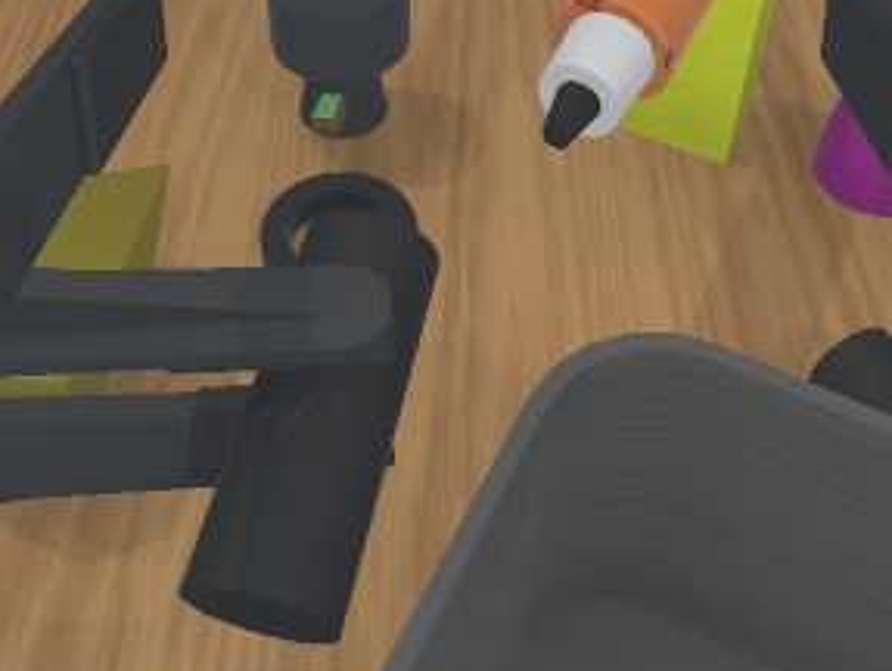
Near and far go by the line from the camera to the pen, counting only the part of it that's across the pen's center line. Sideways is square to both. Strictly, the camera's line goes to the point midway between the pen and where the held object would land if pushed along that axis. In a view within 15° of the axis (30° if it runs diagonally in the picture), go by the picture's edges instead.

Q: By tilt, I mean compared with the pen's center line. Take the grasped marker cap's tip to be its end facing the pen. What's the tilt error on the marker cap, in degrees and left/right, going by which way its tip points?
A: 17° left
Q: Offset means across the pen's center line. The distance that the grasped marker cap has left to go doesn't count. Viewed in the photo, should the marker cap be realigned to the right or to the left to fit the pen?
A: Right
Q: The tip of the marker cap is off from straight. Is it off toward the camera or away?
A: toward
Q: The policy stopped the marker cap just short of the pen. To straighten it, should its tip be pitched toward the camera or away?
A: Its tip should be pitched away from the camera.
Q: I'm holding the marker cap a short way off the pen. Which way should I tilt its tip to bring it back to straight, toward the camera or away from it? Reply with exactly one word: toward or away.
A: away
